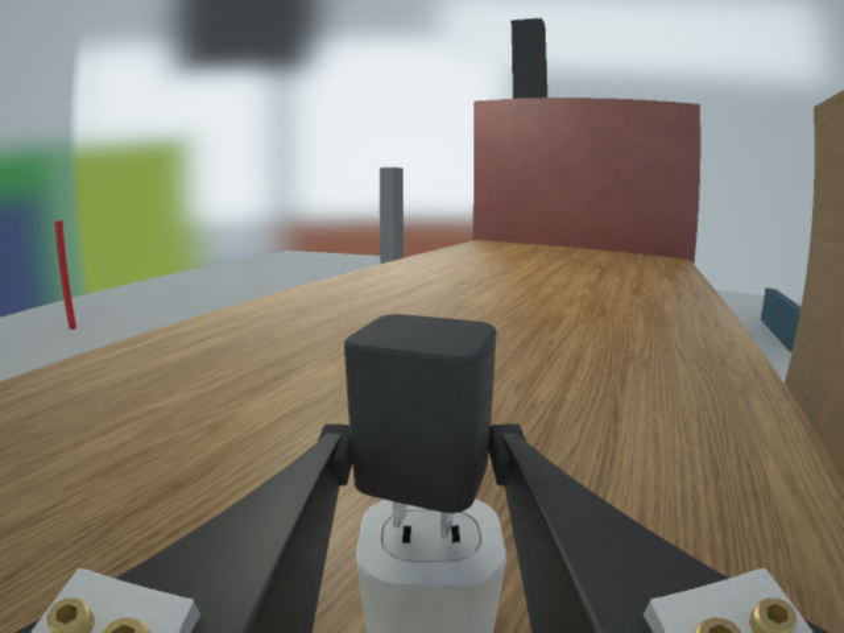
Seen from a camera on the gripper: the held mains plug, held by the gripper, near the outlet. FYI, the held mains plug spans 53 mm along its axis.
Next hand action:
Turn the held mains plug 19° counterclockwise, as seen from its top. Move the held mains plug 2.1 mm right and 0.9 mm closer to the camera. Then push it straight in.

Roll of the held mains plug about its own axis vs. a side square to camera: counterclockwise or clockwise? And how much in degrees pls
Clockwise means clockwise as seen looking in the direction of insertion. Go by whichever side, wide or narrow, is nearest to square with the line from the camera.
Clockwise, 19°

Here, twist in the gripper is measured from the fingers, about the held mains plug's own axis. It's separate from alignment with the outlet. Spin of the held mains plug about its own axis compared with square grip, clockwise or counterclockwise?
Clockwise

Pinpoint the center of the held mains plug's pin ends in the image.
[423, 526]

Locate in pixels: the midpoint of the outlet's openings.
[431, 534]

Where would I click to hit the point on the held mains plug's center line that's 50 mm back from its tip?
[423, 346]

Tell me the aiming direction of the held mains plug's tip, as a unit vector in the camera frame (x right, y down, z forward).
[0.00, 0.96, 0.27]

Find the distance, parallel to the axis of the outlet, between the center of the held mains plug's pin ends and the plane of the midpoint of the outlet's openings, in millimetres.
1.9 mm

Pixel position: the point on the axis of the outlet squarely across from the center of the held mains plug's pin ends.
[431, 529]

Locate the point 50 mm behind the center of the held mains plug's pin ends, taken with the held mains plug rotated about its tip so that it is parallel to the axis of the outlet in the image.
[423, 346]

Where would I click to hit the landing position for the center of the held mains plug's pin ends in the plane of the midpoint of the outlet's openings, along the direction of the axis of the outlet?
[423, 531]

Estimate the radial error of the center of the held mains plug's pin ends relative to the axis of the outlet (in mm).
2.3 mm
